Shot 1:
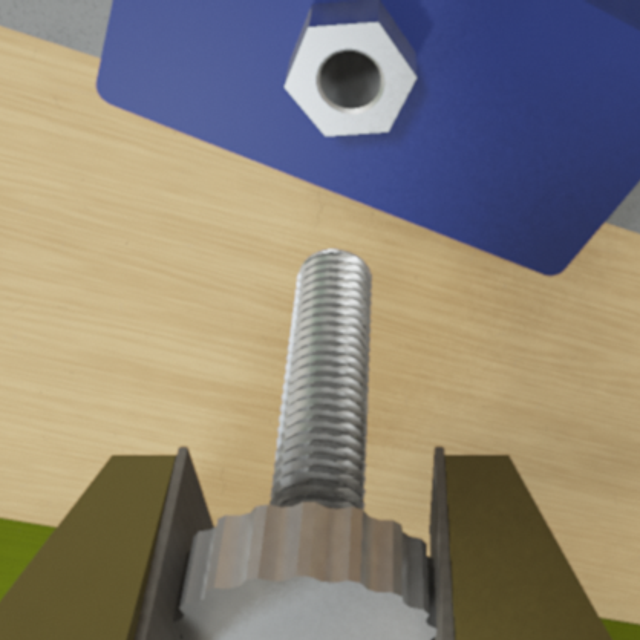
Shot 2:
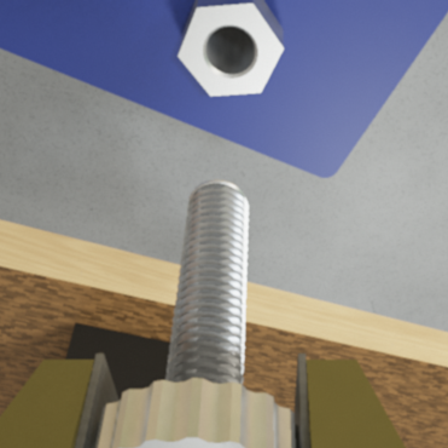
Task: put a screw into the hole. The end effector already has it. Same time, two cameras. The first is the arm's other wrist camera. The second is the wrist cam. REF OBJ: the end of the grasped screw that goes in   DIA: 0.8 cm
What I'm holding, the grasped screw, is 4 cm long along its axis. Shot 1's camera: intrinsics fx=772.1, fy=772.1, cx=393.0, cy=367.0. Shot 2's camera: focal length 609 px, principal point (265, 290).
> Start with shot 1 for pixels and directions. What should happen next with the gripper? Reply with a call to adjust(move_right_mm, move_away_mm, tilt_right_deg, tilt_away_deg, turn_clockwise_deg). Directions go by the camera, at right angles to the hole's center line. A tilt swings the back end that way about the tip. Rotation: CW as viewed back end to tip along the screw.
adjust(0.0, -0.2, 0, 0, 0)
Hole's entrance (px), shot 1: (350, 82)
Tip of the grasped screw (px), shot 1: (335, 275)
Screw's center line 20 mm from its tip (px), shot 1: (323, 422)
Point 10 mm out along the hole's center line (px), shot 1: (347, 118)
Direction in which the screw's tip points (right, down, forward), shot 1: [0.00, -0.74, 0.67]
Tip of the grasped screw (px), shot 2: (218, 202)
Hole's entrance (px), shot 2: (230, 52)
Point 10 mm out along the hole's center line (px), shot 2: (228, 80)
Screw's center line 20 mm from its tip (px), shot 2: (209, 318)
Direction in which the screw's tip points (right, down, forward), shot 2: [0.00, -0.74, 0.67]
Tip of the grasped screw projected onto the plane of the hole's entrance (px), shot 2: (230, 51)
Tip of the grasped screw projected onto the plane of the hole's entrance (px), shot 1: (350, 83)
